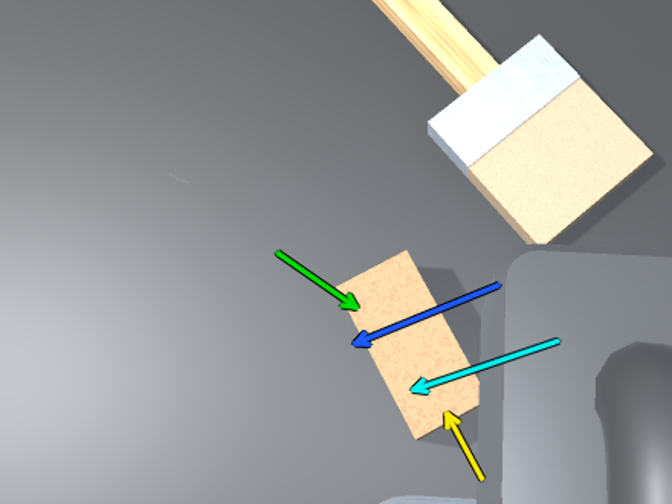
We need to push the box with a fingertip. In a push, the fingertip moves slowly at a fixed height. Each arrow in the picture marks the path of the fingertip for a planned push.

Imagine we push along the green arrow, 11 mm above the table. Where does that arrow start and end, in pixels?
From [278, 253] to [355, 307]

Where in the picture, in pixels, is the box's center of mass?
[412, 346]

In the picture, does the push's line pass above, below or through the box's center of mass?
Through it

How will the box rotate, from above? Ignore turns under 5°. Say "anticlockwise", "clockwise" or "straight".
straight
